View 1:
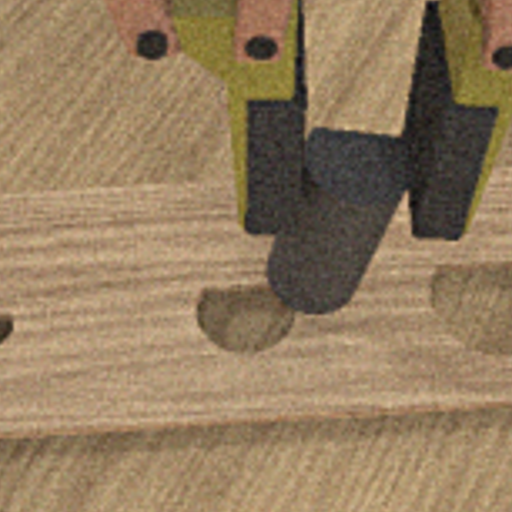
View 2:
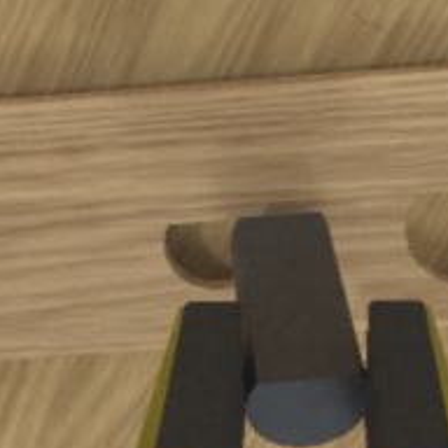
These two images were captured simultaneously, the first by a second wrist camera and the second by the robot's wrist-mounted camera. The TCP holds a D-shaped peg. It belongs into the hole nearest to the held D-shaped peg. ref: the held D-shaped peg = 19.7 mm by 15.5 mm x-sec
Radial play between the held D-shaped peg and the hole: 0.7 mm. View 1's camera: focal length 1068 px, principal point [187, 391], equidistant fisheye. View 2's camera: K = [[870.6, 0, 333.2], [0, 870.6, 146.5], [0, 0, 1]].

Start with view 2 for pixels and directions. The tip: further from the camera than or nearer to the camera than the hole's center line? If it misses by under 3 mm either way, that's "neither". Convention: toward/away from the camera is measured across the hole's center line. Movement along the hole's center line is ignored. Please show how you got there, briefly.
View 2: tip at [280, 237], hole at [214, 247]
View 1: tip at [312, 272], hole at [245, 309]
Let g be the gap along the axis, d the offset away from view 2's camera, and s the offset to the right in view 2
s ≈ 13.0 mm
In view 2 it looks -3.9 mm out along the axis: 0.55 g + 0.84 d - 0.05 s = -3.9
In view 1 it looks 8.0 mm out along the axis: 0.52 g - 0.85 d - 0.1 s = 8.0
Solving: g = 5.6 mm, d = -7.5 mm
So: nearer
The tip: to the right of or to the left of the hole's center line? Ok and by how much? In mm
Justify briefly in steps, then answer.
Tip at [280, 237], hole at [214, 247]
Gap along the axis ≈ 5.7 mm
Pushed straight in, it lands at [281, 222]
Its miss has a component of 63.6 px to the right
Scale that way ≈ 4.87 px/mm
Offset = 63.6 / 4.87 = 13.1 mm
So: right, 13.1 mm
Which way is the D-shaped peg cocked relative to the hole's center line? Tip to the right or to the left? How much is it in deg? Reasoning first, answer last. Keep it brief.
Tip at [280, 237]
30 mm back along its center line: [298, 344]
If it were straight, that would be at [275, 332]
The difference has a component of 24.6 px to the right
At about 5.91 px/mm, that's 24.6 / 5.91 = 4.2 mm
Its tail end leans asin(4.2 / 30) = 8° that way, so its tip points to the left
So: left, 8°
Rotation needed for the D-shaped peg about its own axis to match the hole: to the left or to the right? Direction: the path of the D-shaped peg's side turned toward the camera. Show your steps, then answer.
Across its tip, its midline runs from [230, 241] to [329, 233]
Matched to the hole, that would run from [231, 244] to [329, 230]
So it's rolled about 5° to the right
So: left
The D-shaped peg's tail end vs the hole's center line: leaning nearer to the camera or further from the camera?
further
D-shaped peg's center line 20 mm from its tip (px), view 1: [332, 224]
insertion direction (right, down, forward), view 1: [0.04, 0.46, 0.89]
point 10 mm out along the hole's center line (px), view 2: [209, 274]
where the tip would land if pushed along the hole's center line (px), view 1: [310, 287]
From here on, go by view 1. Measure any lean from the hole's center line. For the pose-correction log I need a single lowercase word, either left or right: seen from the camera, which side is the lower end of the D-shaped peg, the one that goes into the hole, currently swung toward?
left
